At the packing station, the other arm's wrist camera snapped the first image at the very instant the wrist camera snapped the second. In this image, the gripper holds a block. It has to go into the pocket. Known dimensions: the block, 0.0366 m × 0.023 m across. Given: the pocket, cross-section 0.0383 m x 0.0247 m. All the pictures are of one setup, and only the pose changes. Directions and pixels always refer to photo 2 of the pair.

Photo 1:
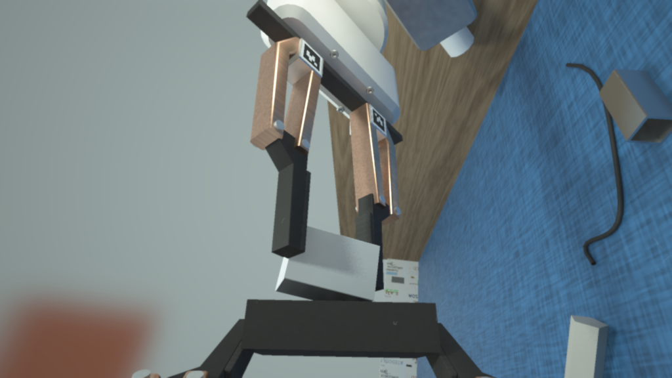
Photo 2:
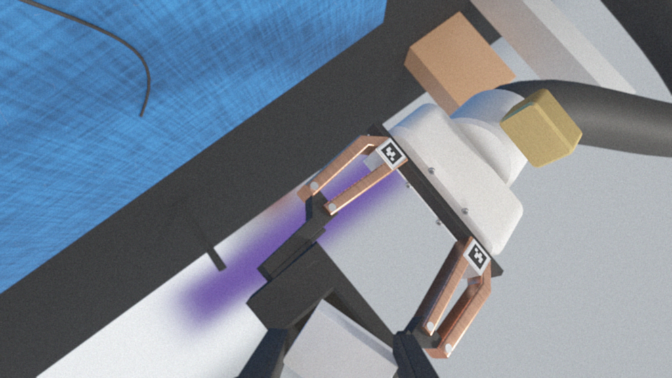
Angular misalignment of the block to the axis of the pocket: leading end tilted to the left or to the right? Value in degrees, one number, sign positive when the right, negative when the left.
+6.7

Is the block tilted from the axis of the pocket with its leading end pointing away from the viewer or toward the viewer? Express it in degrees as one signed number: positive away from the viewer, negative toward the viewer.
+6.2

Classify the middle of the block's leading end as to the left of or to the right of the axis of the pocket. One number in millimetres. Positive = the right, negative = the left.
+0.6
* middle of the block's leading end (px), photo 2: [342, 346]

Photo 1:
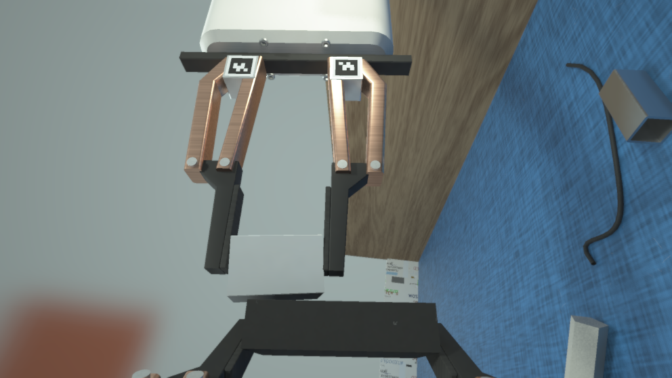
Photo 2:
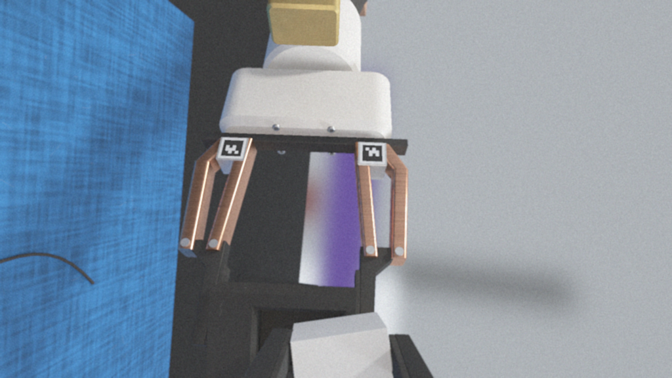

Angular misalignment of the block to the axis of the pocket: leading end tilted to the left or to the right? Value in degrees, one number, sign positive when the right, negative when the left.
-3.6

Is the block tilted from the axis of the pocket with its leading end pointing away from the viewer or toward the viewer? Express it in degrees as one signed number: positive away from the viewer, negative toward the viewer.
+5.6

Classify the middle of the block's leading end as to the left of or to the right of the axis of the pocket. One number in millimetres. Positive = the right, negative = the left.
+18.4
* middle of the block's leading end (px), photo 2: [338, 344]

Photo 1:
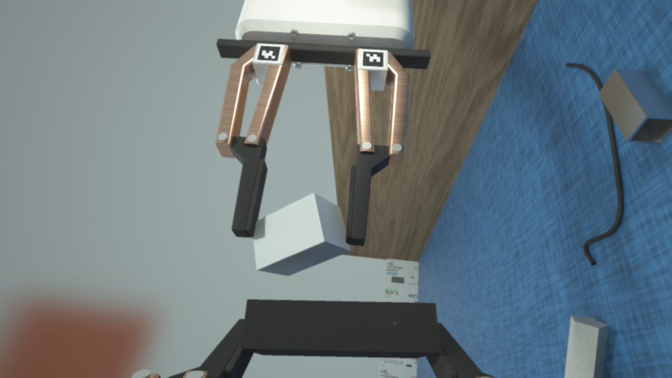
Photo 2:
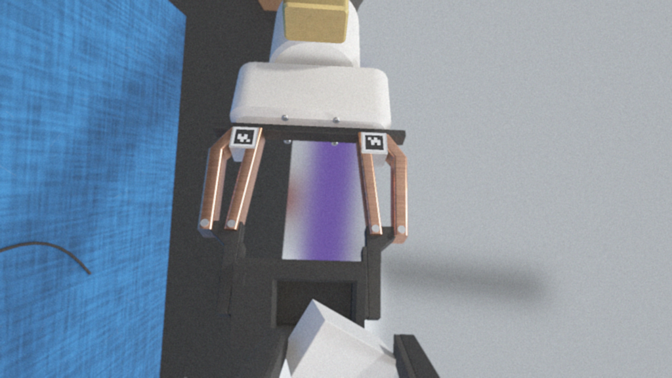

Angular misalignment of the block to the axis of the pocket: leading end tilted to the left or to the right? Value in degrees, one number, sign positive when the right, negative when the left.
-13.2

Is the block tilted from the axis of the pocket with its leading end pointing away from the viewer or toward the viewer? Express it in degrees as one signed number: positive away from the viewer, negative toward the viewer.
-1.2

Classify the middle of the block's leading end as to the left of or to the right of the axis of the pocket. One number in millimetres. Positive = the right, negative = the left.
+8.5
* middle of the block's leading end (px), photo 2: [332, 341]

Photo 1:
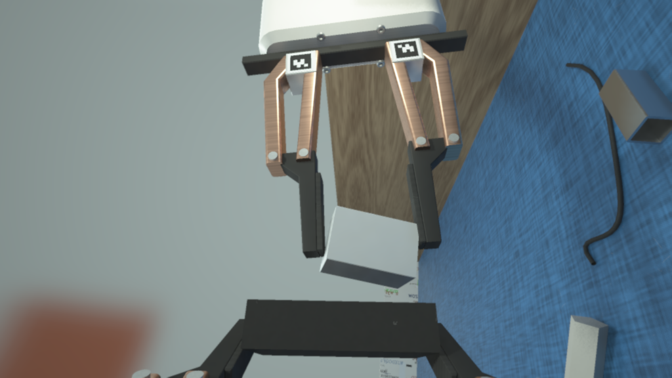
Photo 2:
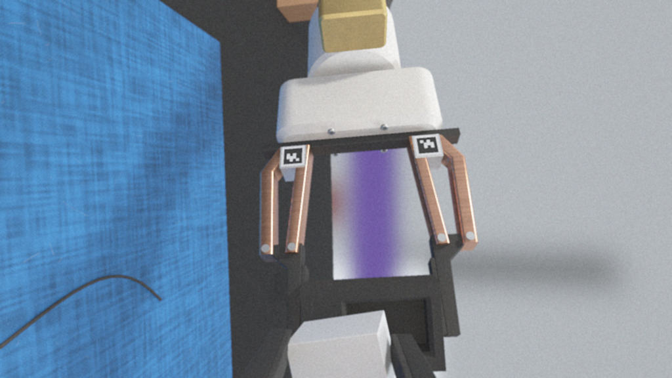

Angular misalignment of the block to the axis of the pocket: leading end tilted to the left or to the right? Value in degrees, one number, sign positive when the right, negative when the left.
+8.8

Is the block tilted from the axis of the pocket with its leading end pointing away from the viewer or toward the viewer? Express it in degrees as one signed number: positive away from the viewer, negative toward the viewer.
-0.3

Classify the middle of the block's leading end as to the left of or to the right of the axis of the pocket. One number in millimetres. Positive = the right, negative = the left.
-17.8
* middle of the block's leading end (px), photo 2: [348, 342]

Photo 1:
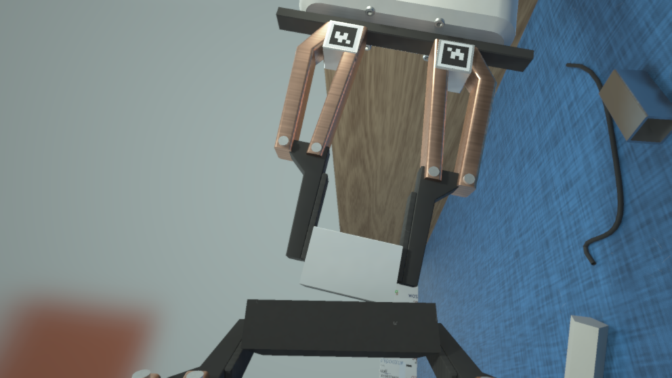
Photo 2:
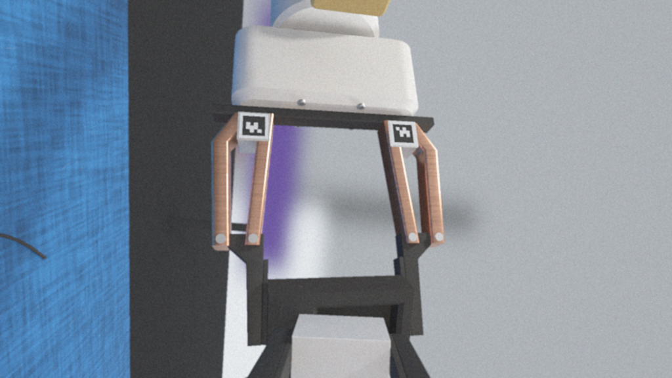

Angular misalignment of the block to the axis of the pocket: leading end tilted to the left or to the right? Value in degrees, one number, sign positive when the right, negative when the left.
+7.4

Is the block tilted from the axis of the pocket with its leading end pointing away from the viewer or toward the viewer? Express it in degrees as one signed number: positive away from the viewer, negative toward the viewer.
+13.8

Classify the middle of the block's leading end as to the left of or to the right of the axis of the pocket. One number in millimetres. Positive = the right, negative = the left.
-8.8
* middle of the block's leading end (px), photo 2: [340, 342]

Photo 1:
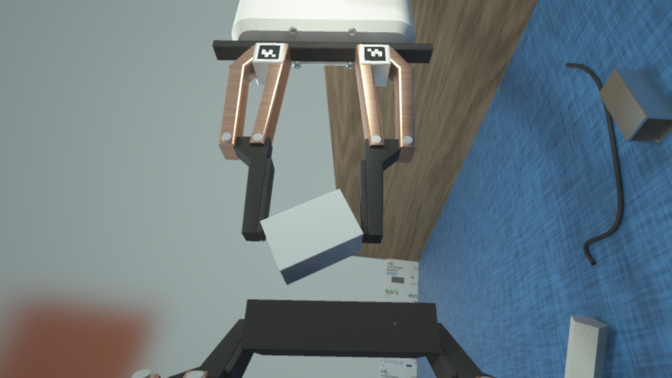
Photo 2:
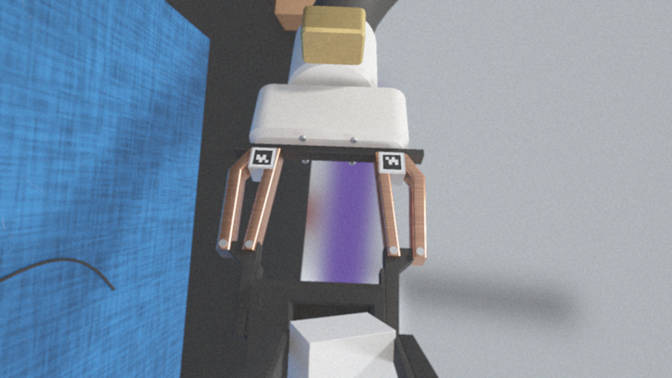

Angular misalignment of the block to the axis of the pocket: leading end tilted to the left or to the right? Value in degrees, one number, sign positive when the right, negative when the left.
-25.9

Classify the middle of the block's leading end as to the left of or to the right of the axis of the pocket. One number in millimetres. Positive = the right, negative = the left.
-0.3
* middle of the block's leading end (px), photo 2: [329, 343]
